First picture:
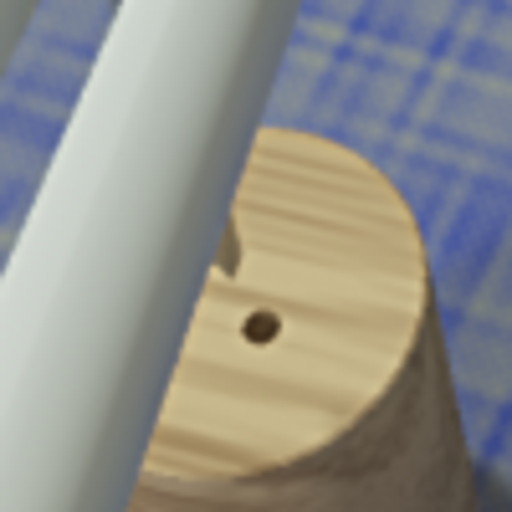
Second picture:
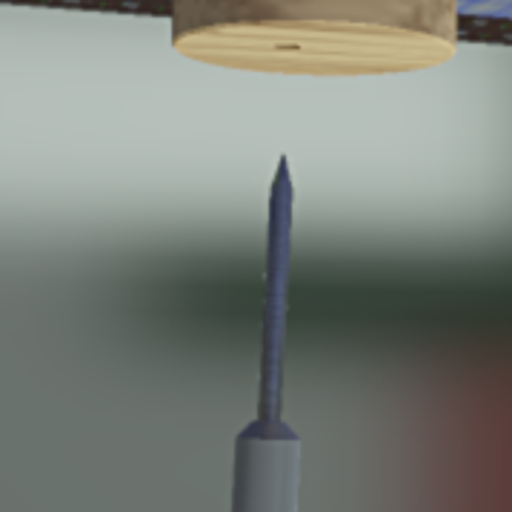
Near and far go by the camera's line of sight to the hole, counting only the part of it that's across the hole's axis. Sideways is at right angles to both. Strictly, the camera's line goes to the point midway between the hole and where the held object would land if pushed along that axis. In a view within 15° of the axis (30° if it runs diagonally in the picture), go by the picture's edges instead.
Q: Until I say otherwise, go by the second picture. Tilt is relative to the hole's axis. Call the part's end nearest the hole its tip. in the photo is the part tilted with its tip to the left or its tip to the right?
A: right
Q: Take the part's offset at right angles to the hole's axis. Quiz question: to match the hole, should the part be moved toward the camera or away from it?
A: Away from it
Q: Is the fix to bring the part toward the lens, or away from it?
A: Away from the lens, 2 mm.
